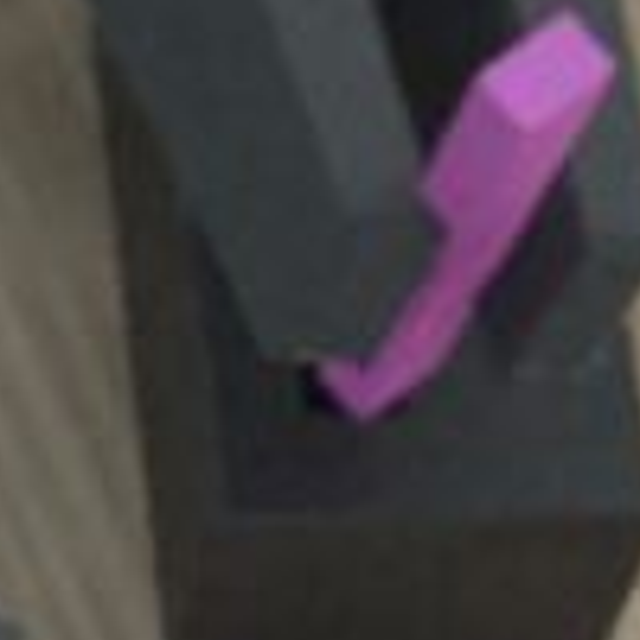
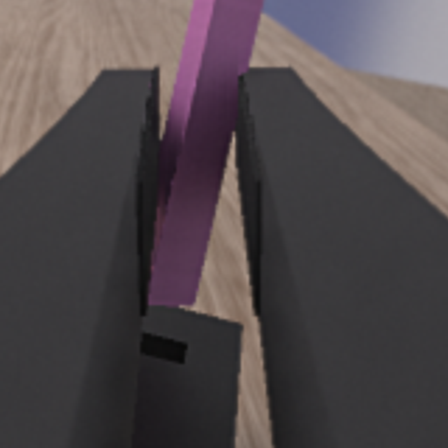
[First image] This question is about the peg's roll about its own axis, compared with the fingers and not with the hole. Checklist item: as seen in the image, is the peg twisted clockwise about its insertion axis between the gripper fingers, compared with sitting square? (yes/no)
No
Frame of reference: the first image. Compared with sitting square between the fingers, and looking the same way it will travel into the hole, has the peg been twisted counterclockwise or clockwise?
counterclockwise
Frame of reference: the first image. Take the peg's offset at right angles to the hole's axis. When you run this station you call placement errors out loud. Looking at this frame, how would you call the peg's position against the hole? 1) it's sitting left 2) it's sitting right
2
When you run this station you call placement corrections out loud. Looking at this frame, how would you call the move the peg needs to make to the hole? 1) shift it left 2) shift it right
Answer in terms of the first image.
1
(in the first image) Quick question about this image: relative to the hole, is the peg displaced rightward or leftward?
It's displaced rightward.
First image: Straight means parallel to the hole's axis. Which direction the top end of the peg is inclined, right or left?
It is inclined to the right.
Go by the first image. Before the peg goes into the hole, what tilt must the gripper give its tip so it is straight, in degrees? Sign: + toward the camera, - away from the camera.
+11°
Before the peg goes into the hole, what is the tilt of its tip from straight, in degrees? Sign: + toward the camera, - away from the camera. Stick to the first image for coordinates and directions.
-11°
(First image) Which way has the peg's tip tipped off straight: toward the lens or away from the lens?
Away from the lens, by 11°.
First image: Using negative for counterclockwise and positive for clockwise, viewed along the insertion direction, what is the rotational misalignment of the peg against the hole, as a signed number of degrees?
-37°
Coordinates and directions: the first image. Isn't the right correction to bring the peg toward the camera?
No
